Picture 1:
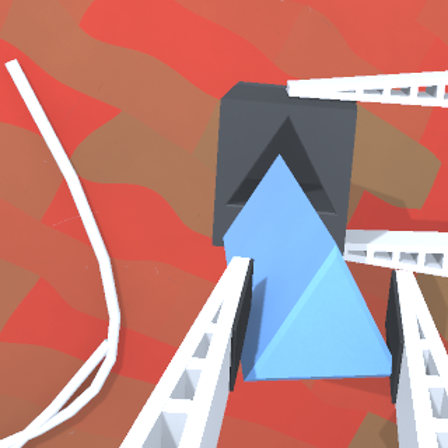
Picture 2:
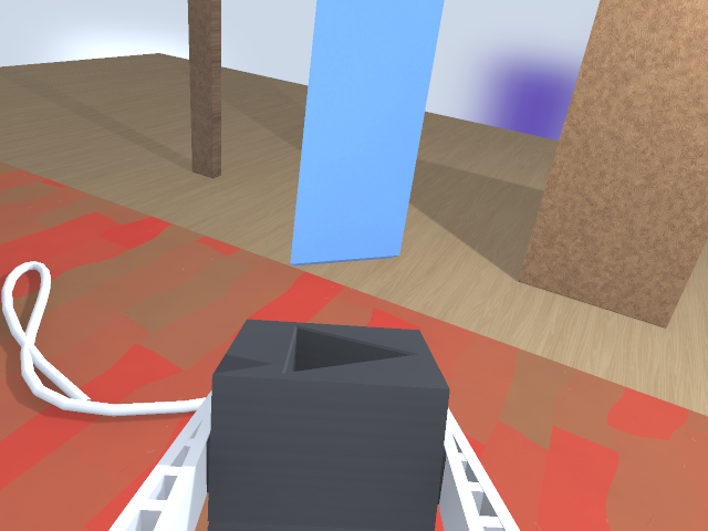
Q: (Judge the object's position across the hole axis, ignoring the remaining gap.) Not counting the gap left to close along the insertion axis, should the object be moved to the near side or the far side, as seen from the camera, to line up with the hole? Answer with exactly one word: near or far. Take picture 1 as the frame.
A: near
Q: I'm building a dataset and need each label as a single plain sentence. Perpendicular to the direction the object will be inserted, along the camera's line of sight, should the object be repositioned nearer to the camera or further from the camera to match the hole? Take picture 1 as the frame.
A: It should be repositioned nearer to the camera.
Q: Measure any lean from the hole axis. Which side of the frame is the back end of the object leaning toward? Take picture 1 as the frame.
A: Right
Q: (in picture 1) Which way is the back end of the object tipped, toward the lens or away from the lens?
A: Toward the lens
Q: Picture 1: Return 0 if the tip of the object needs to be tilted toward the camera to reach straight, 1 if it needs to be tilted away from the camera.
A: 0
